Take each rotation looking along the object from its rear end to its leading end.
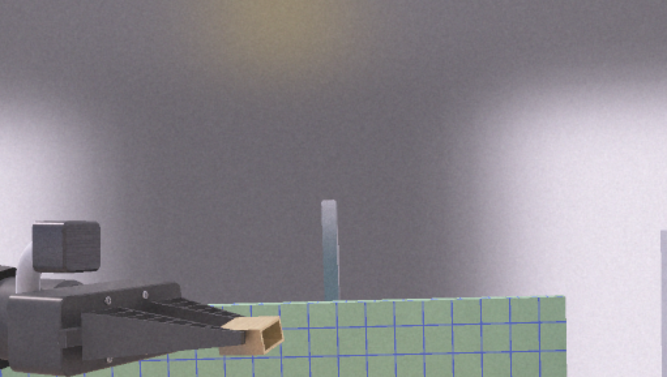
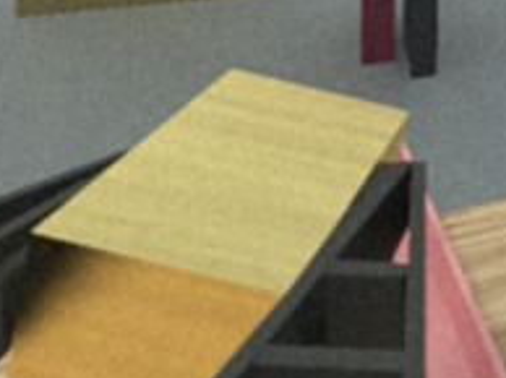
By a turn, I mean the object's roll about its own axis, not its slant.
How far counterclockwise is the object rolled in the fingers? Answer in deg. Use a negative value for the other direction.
-12
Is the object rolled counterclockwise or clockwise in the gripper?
clockwise
